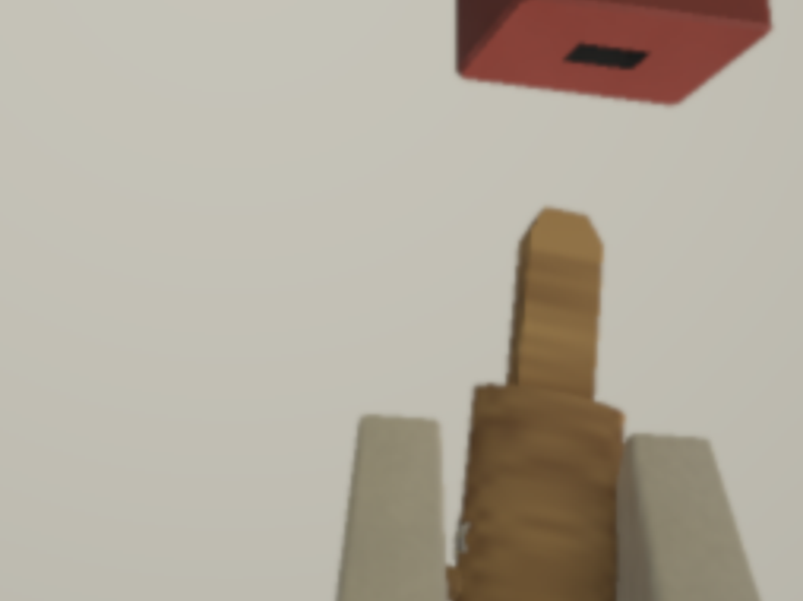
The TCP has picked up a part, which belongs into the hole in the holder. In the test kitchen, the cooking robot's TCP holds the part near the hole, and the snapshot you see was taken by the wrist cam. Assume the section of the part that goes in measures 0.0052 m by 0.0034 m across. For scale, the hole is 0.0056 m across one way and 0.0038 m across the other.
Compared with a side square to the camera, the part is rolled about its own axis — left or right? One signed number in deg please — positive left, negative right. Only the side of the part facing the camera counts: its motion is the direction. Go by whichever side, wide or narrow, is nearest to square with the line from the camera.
-15
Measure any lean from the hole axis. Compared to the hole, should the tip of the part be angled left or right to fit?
Left.
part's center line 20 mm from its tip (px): [540, 516]
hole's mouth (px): [605, 56]
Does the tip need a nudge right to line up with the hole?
yes
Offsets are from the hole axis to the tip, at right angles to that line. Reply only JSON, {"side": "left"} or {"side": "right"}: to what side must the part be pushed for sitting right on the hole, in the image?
{"side": "right"}
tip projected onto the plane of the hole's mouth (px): [558, 56]
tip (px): [562, 214]
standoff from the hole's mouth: 1.19 cm
